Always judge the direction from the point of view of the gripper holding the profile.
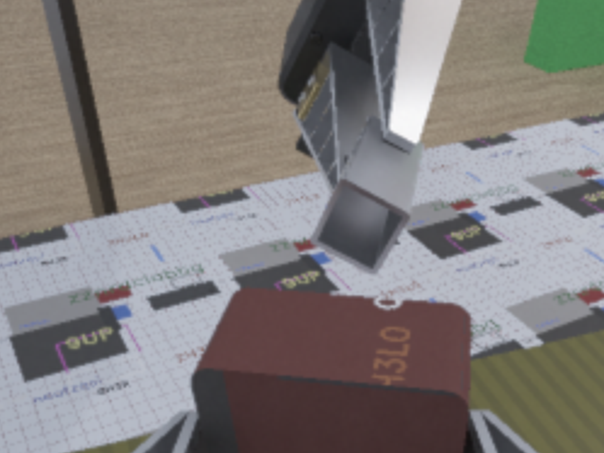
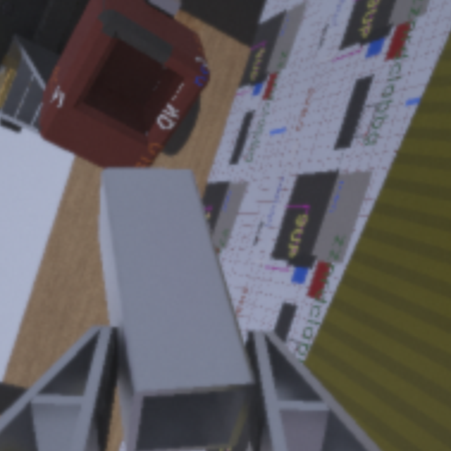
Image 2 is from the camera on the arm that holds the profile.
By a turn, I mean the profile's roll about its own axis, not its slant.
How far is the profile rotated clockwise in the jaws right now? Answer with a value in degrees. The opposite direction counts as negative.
6.5

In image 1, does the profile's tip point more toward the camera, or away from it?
toward
